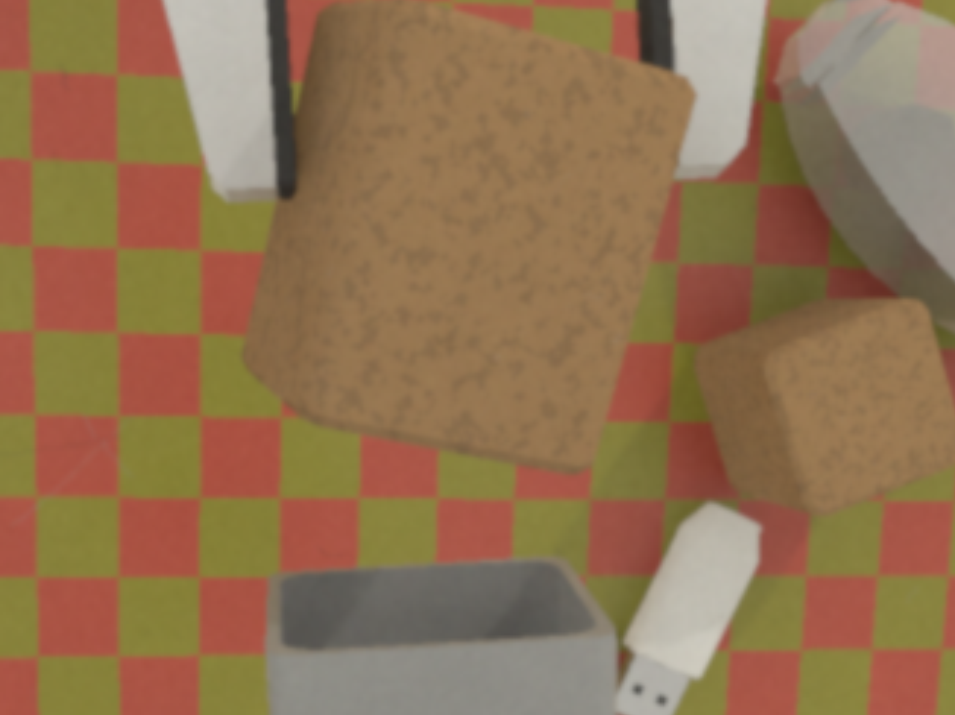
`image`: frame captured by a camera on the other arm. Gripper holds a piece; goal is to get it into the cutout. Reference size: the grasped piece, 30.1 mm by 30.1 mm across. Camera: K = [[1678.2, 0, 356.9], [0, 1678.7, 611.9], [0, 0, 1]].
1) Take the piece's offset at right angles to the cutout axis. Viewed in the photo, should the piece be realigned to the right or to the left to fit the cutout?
Right
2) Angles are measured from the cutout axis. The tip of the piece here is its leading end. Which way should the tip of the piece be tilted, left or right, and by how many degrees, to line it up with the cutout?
Right, 16.3 degrees
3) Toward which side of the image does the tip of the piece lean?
Left
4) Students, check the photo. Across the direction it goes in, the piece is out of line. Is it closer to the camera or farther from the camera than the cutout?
Closer
